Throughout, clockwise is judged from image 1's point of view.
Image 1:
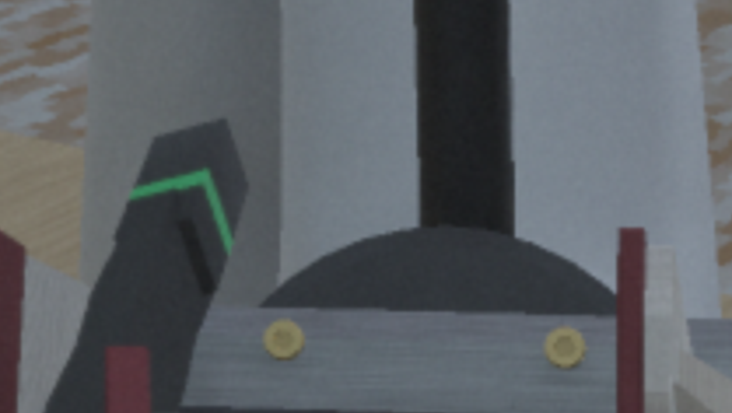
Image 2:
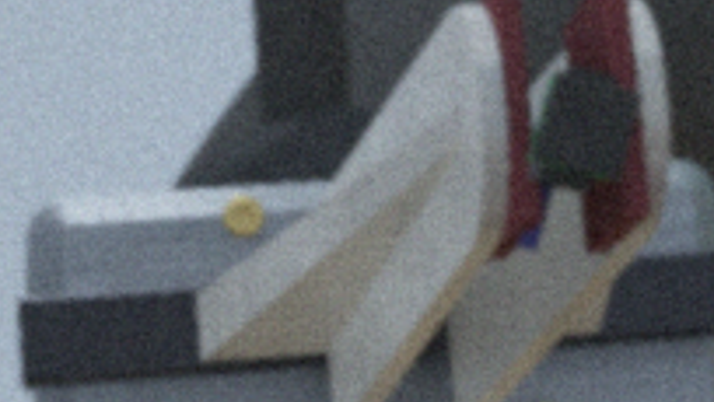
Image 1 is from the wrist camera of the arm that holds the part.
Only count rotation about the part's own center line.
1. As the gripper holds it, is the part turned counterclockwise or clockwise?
counterclockwise
